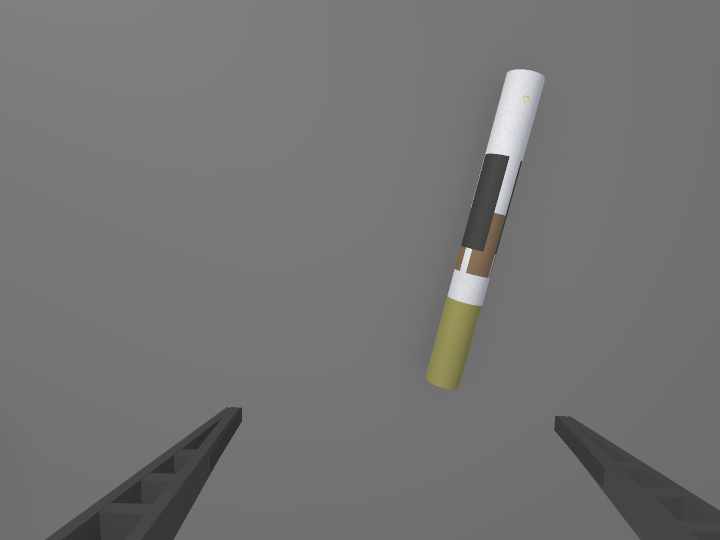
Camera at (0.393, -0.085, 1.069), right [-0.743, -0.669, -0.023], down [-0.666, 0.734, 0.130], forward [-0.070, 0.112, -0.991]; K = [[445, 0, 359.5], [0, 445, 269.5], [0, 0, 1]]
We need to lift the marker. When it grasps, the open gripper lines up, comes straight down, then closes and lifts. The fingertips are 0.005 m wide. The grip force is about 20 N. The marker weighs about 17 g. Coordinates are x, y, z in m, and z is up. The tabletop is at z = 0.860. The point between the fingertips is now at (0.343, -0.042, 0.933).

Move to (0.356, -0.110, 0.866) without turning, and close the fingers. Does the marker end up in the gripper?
Yes
